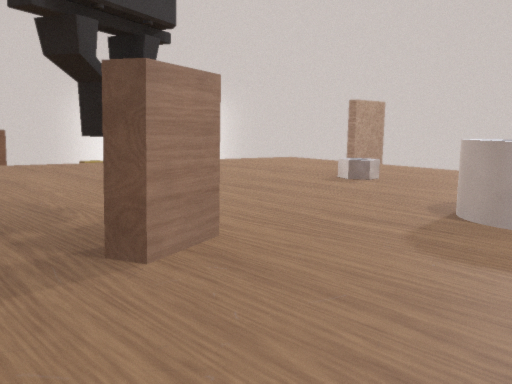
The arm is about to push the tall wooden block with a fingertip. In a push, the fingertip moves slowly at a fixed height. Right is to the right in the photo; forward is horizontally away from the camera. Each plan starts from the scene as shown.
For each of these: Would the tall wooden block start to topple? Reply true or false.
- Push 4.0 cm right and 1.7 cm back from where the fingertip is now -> true
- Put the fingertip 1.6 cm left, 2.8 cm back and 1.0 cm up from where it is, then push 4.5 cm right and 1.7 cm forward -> true
